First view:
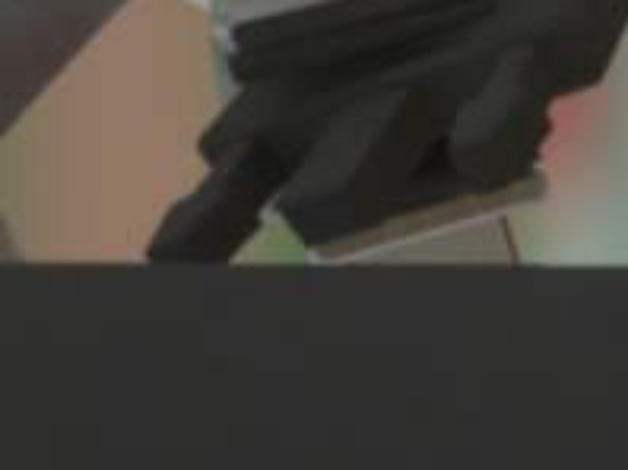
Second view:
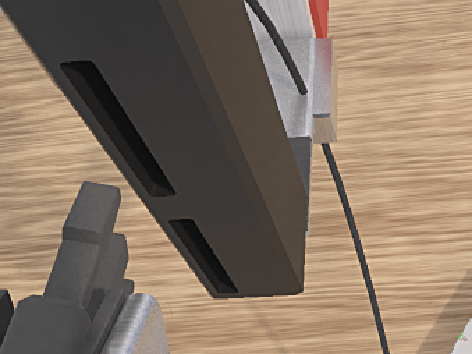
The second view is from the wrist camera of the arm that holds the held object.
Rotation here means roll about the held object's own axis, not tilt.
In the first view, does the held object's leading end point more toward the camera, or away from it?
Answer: toward
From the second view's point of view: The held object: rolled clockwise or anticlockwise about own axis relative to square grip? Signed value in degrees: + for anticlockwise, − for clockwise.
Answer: -13
